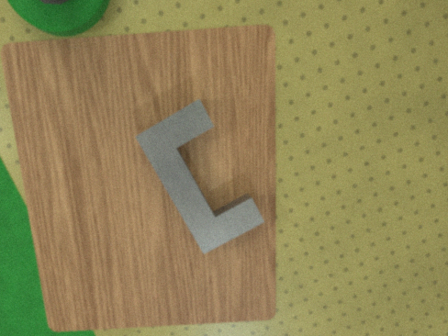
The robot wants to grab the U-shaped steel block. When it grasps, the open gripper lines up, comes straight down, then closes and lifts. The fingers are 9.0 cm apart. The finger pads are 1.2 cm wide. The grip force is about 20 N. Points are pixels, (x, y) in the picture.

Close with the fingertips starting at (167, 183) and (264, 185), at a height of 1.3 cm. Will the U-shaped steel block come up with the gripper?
No.
